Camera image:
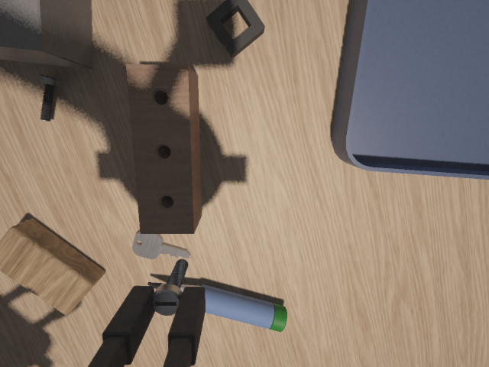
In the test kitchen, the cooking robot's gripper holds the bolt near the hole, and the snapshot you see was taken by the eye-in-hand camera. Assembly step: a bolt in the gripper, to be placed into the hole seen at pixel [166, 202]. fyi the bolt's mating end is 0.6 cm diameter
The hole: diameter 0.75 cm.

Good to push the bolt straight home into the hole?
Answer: Not yet. Shift the bolt 16.4 mm left and 18.7 mm up in the image. Then slide it straight in.
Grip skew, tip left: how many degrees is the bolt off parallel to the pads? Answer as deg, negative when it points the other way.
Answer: 0.0
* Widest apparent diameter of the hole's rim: 13 px
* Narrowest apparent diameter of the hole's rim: 12 px
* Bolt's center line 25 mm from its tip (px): [167, 299]
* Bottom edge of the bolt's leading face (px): [182, 269]
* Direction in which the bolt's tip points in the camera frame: [-0.01, -0.24, 0.97]
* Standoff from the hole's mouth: 37.6 mm
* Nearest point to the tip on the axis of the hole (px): [143, 226]
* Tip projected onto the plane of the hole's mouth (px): [195, 232]
